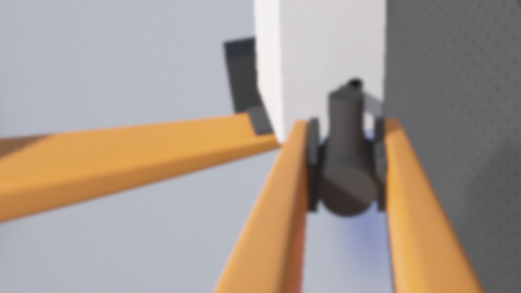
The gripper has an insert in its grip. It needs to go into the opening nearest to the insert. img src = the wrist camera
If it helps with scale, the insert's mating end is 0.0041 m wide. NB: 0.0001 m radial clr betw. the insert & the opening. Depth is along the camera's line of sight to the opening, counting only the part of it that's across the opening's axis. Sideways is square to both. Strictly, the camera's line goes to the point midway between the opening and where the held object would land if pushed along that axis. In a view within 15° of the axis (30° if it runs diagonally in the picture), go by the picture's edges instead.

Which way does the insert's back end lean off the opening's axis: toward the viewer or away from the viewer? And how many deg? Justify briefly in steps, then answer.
Leading end at [345, 92]
30 mm back along its center line: [346, 156]
If it were straight, that would be at [392, 174]
The difference has a component of 33.1 px toward the viewer
At about 4.31 px/mm, that's 33.1 / 4.31 = 7.7 mm
Its back end leans asin(7.7 / 30) = 15° that way, so its leading end points away from the viewer
So: 15 degrees toward

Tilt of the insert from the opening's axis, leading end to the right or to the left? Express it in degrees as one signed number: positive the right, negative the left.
10
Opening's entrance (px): [354, 86]
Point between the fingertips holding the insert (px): [346, 140]
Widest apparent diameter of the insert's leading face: 19 px
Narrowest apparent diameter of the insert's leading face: 18 px
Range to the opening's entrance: 16.6 cm
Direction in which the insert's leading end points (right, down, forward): [0.01, -0.30, 0.95]
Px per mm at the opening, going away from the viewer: 3.9
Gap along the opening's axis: 1.7 mm
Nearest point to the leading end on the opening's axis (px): [356, 90]
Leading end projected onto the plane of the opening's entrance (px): [343, 88]
